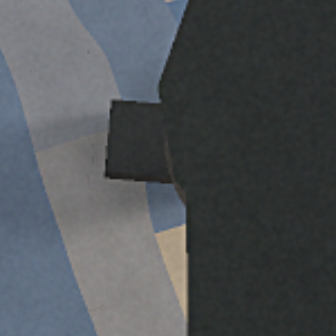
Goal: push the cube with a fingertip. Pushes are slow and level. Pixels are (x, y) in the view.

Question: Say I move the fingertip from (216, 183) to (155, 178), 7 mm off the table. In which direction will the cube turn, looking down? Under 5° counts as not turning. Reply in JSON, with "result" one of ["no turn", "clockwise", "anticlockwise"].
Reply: {"result": "clockwise"}
